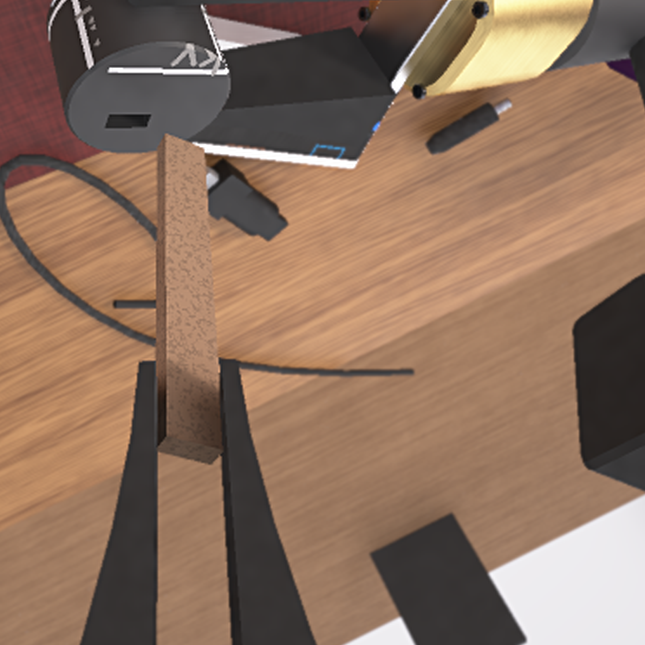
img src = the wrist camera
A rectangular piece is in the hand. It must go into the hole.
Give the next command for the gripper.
Swing the rectangular piece's tail end 10 degrees right and 19 degrees away from the camera, pivoting on its tip. Roll it 11 degrees counterclockwise, as seen from its tail end. Move the rectangular piece 10 mm left and 2 mm away from the camera. Then push it straight in.
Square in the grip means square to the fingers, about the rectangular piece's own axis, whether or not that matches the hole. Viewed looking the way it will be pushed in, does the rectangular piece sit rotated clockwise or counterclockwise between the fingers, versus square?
clockwise
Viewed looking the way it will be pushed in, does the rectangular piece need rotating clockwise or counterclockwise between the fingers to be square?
counterclockwise
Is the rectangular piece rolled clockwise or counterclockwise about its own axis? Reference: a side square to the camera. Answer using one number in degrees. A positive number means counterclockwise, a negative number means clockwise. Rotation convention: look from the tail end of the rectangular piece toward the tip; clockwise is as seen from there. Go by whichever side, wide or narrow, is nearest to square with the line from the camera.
-27
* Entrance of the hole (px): (128, 121)
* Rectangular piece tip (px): (180, 147)
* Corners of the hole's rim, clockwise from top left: (109, 114), (151, 114), (146, 127), (104, 128)
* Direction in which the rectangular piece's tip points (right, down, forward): [-0.03, -0.63, 0.78]
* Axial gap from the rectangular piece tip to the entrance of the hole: 13 mm
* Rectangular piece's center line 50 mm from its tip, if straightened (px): (240, 348)
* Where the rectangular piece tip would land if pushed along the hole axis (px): (168, 105)
